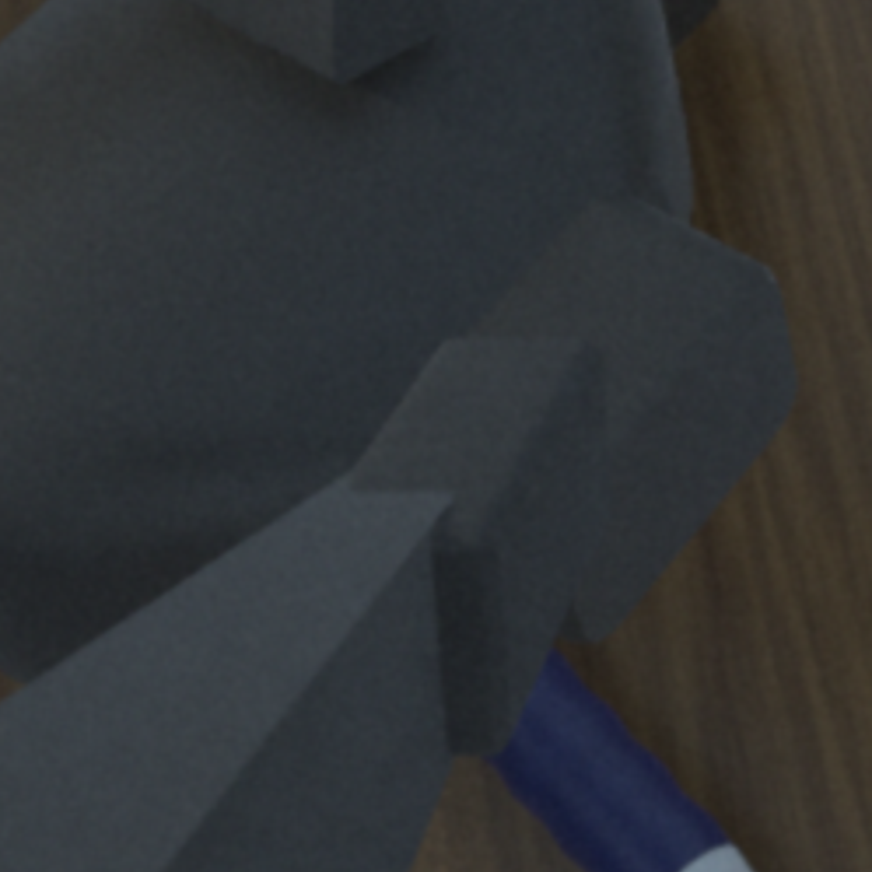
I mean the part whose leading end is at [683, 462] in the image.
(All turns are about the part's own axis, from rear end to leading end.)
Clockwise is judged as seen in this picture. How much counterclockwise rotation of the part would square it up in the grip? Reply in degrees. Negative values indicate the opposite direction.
-21
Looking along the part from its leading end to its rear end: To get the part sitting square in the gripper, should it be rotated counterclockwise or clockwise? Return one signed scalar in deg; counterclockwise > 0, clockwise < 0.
-21
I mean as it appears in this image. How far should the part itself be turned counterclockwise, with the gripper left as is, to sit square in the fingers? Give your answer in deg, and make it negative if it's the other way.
-21
